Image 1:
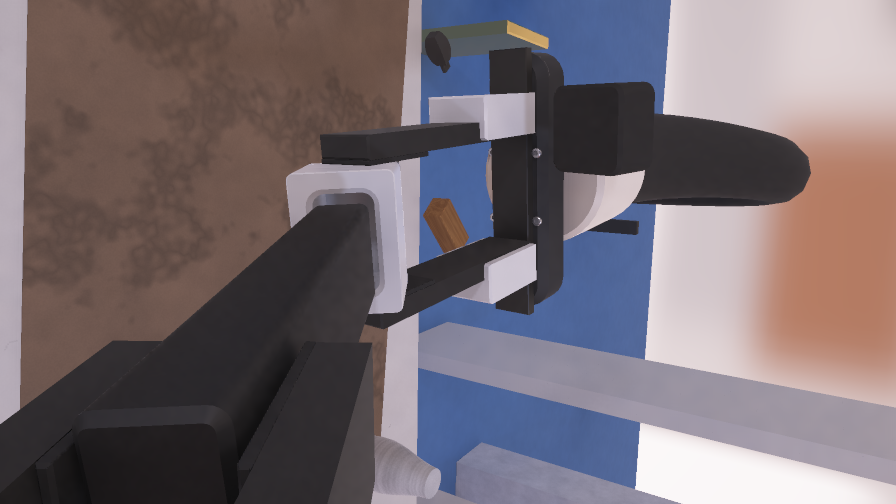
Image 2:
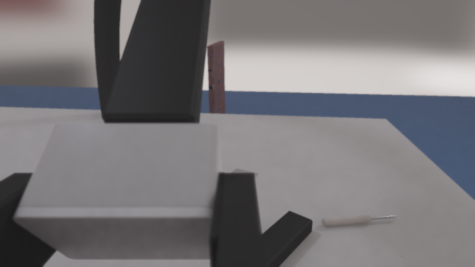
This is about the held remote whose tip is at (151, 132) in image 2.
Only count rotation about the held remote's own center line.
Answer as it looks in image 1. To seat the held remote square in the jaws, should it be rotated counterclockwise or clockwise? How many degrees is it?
clockwise, 3°
